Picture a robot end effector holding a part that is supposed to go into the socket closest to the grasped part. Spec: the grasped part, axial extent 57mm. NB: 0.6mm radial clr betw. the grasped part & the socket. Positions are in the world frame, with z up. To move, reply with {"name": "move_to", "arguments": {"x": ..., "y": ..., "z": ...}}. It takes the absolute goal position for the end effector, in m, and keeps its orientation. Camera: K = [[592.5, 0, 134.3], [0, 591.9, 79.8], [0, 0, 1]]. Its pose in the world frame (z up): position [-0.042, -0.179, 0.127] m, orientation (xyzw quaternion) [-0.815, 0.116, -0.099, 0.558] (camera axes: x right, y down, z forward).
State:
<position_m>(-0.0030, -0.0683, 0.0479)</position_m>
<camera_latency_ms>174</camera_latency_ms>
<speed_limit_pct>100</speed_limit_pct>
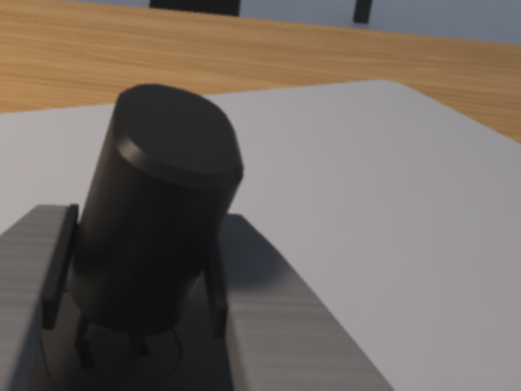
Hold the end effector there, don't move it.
{"name": "move_to", "arguments": {"x": -0.0030, "y": -0.0683, "z": 0.0479}}
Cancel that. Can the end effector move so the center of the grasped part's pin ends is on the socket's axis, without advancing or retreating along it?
{"name": "move_to", "arguments": {"x": -0.0029, "y": -0.0680, "z": 0.0479}}
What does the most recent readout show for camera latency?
174 ms
